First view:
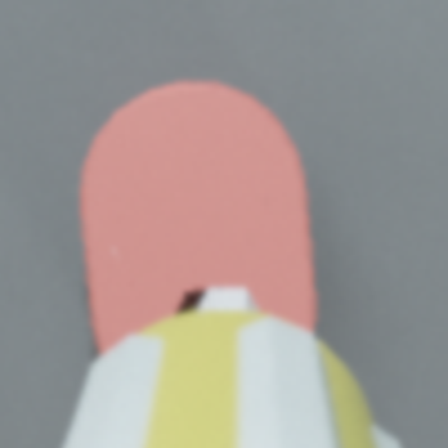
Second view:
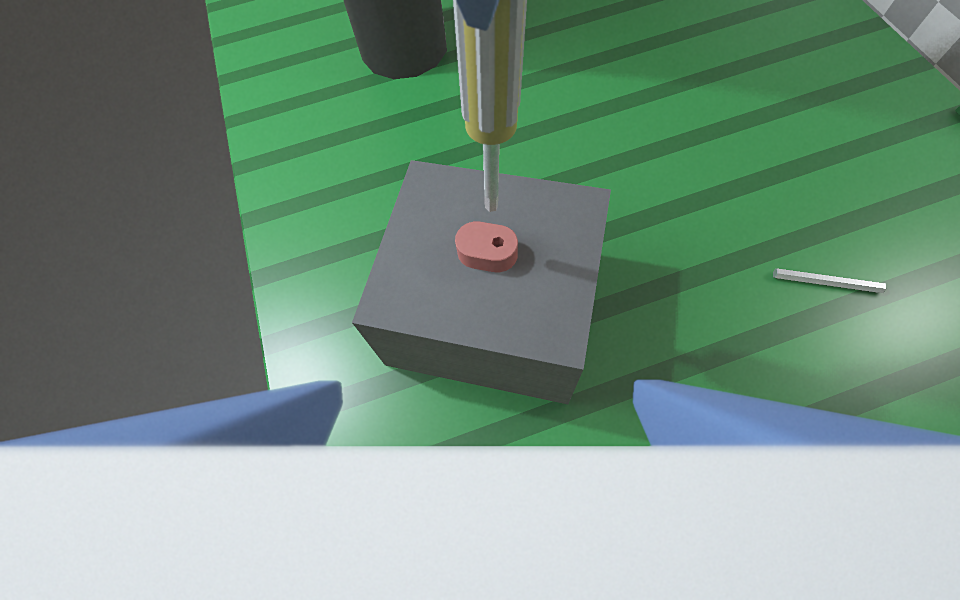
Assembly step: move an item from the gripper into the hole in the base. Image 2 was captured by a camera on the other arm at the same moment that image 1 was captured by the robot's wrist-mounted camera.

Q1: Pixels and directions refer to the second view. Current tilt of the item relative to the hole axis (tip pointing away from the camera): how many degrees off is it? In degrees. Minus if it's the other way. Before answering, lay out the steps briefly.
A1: Tip at (491, 207)
50 mm back along its center line: (491, 125)
If it were straight, that would be at (485, 123)
The difference has a component of 1.9 px toward the camera
At about 2.15 px/mm, that's 1.9 / 2.15 = 0.9 mm
Its tail end leans asin(0.9 / 50) = 1° that way, so its tip points away from the camera
Final answer: 1
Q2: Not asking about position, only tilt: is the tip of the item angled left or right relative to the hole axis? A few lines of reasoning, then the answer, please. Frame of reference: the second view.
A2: Tip at (491, 207)
50 mm back along its center line: (491, 125)
If it were straight, that would be at (485, 123)
The difference has a component of 5.1 px right
At about 2.84 px/mm, that's 5.1 / 2.84 = 1.8 mm
Its tail end leans asin(1.8 / 50) = 2° that way, so its tip points left
Final answer: left
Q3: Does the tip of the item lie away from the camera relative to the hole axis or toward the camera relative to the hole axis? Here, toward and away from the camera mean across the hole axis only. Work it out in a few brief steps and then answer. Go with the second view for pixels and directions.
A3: Tip at (491, 207), hole at (497, 242)
Gap along the axis ≈ 25.0 mm
Pushed straight in, it lands at (493, 237)
Its miss has a component of 5.2 px away from the camera
Scale that way ≈ 1.75 px/mm
Offset = 5.2 / 1.75 = 3.0 mm
Final answer: away
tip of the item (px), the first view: (228, 321)
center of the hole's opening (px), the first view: (205, 319)
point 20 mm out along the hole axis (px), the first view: (203, 349)
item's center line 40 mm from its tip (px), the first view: (224, 425)
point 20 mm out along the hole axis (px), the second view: (496, 218)
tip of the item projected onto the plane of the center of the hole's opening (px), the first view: (228, 287)
